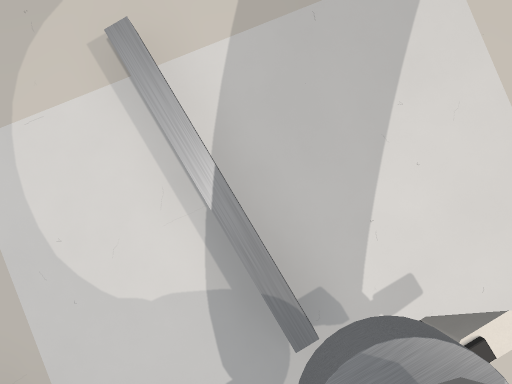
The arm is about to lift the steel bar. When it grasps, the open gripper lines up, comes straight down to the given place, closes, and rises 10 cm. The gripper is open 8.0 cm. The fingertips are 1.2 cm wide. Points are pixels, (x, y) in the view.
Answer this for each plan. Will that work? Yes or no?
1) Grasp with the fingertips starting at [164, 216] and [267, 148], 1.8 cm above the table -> Yes
